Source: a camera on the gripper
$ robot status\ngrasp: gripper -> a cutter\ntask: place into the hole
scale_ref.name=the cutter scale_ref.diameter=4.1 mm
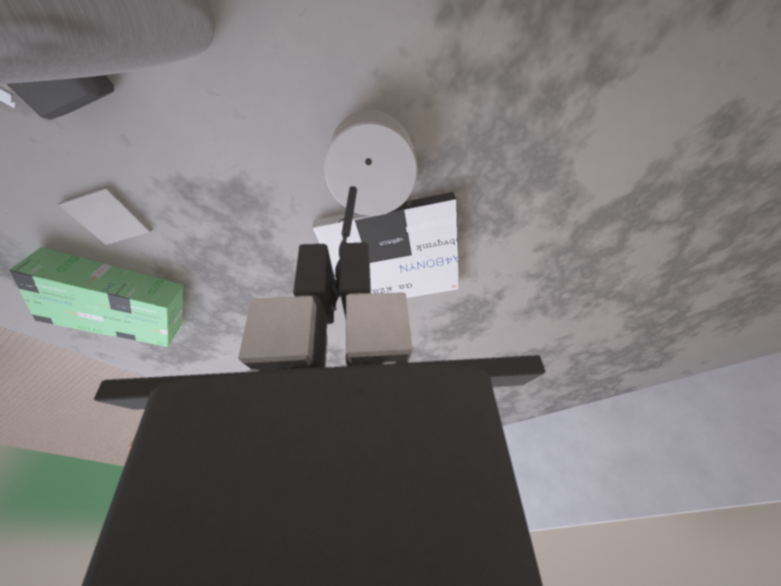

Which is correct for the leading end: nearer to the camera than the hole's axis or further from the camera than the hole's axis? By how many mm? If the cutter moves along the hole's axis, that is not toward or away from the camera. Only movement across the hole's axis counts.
Nearer, 0.2 mm
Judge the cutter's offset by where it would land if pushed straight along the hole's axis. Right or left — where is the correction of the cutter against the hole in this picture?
Right
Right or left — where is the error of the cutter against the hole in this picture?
Left
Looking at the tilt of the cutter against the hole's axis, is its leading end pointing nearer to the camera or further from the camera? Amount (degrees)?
Nearer, 19°
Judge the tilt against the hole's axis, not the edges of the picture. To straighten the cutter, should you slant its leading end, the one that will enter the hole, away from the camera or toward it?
away
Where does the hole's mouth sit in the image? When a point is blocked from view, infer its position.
(368, 161)
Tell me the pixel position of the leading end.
(353, 188)
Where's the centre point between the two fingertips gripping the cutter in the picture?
(337, 263)
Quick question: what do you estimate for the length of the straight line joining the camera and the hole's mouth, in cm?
18.1 cm
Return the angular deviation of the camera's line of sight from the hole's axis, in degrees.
20°
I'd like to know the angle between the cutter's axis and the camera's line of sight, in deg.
44°
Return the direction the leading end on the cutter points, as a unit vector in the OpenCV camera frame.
[0.06, -0.88, 0.47]
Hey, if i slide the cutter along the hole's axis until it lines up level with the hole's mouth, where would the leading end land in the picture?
(355, 160)
